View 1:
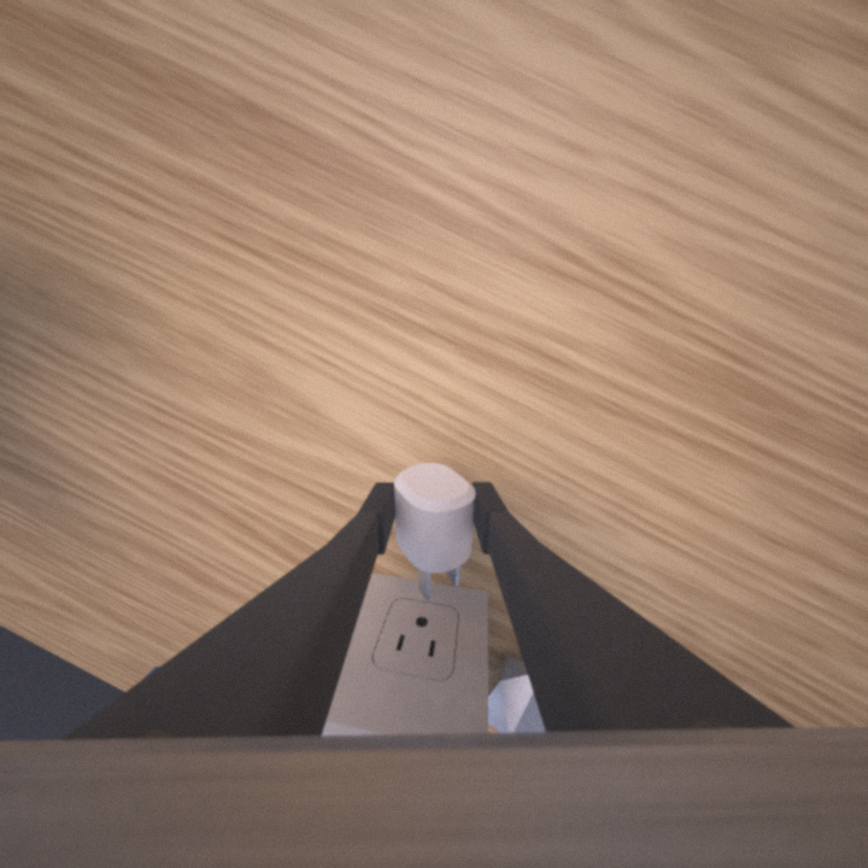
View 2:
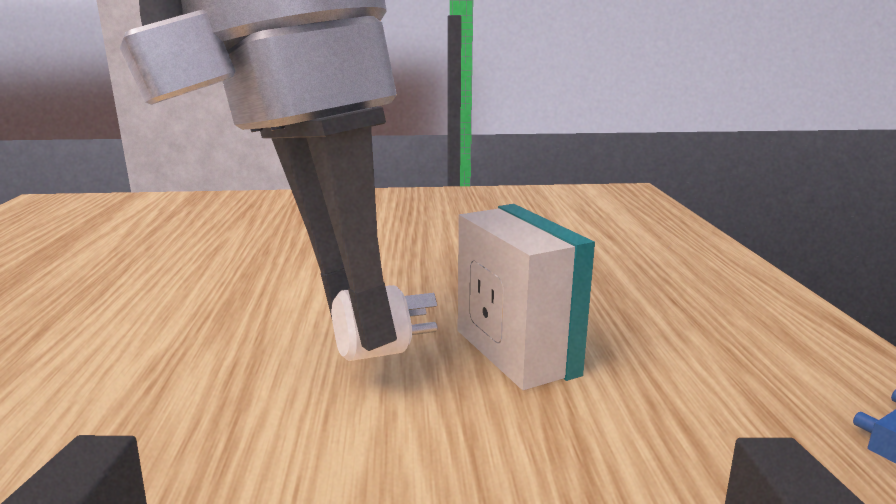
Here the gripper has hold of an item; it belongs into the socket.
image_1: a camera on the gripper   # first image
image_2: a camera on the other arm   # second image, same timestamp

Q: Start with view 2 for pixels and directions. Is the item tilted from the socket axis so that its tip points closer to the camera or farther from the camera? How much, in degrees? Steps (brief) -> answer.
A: Tip at [432, 314]
30 mm back along its center line: [371, 322]
If it were straight, that would be at [371, 327]
The difference has a component of 1.2 px closer to the camera
At about 0.66 px/mm, that's 1.2 / 0.66 = 1.8 mm
Its tail end leans asin(1.8 / 30) = 3° that way, so its tip points farther from the camera
Final answer: 3° farther
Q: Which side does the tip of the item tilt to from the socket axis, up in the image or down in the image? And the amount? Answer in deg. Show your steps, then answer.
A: Tip at [432, 314]
30 mm back along its center line: [371, 322]
If it were straight, that would be at [371, 327]
The difference has a component of 5.4 px up in the image
At about 2.28 px/mm, that's 5.4 / 2.28 = 2.4 mm
Its tail end leans asin(2.4 / 30) = 5° that way, so its tip points down in the image
Final answer: 5° down
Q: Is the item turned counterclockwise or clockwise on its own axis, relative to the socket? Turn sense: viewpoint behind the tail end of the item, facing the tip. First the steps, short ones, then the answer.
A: Across its tip, its midline runs from [428, 297] to [436, 331]
Matched to the socket, that would run from [434, 298] to [431, 330]
So it's rolled about 40° counterclockwise
Final answer: Counterclockwise
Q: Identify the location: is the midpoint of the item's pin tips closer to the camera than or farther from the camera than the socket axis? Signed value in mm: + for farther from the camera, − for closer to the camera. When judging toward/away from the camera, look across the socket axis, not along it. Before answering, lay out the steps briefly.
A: View 2: tip at [432, 314], socket at [485, 301]
View 1: tip at [431, 578], socket at [418, 633]
Let g be the gap along the axis, d the offset away from view 2's camera, and s the offset downward in view 2
s ≈ 0.7 mm
In view 2 it looks 25.0 mm out along the axis: 0.89 g + 0.46 d = 25.0
In view 1 it looks 4.0 mm across the axis (right is positive): 0.95 d - 0.33 s = 4.0
Solving: g = 25.8 mm, d = 4.5 mm
Final answer: 4.5
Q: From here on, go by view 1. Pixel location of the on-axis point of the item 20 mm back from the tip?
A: [432, 537]
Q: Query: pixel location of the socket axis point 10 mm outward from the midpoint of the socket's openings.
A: [419, 614]
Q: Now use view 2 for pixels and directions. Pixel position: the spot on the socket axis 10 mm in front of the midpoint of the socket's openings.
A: [466, 305]
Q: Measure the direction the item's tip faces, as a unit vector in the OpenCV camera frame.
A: [0.88, -0.07, 0.46]
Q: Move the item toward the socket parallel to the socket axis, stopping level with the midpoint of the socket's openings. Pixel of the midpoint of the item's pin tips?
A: [481, 303]
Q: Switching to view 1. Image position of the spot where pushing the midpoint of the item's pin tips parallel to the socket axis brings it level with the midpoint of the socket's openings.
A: [428, 629]
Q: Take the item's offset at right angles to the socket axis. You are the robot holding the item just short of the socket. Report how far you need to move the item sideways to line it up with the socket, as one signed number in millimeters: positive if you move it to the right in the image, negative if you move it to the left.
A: -4.0 mm
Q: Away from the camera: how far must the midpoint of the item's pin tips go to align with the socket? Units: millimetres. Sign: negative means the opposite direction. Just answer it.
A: -2.2
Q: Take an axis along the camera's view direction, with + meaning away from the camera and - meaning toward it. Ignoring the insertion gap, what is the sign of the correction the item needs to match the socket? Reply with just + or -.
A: -
